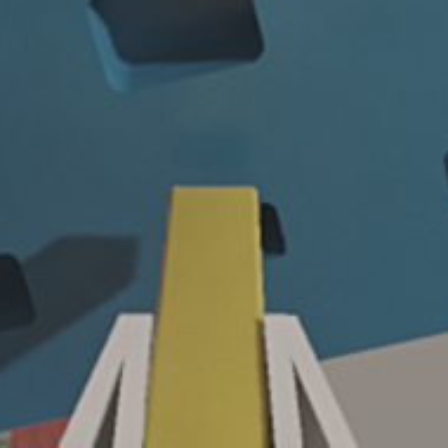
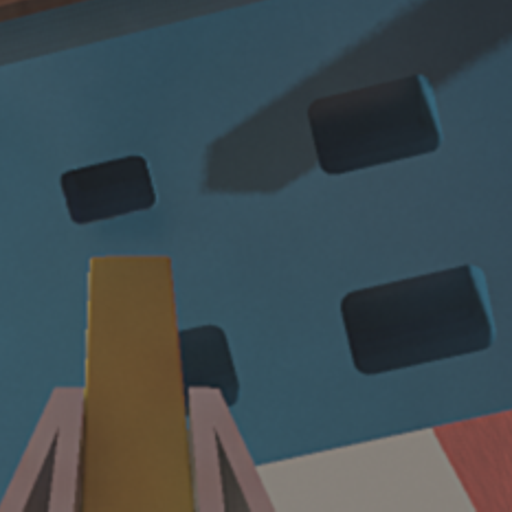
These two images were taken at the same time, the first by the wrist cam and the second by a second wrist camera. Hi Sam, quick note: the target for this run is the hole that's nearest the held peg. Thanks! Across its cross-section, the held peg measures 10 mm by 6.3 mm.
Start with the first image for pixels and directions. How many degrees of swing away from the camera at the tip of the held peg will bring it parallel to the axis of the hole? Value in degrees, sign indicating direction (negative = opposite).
-3
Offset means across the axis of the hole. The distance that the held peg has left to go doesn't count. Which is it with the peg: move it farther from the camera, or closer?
Move it farther from the camera, 8.2 mm.
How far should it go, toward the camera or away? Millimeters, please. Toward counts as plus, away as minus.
-8.2 mm
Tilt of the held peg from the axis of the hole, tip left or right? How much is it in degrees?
1° right
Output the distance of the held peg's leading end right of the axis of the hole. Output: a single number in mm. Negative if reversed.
-2.6
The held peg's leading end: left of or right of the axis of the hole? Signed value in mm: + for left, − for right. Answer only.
2.6
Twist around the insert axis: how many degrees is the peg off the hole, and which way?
15°, clockwise
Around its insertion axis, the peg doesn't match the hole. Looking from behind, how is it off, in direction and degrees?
Clockwise by 15°
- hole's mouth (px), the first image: (236, 238)
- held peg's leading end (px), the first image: (213, 211)
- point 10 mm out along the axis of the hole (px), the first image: (238, 285)
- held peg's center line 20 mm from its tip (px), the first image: (210, 307)
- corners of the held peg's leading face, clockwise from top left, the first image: (170, 185), (257, 186), (256, 237), (170, 236)
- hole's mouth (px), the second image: (108, 189)
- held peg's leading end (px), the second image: (130, 277)
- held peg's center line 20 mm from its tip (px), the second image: (133, 383)
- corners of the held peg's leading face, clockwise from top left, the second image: (89, 255), (171, 254), (170, 299), (90, 300)
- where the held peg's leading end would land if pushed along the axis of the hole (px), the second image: (130, 247)
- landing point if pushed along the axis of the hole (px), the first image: (213, 178)
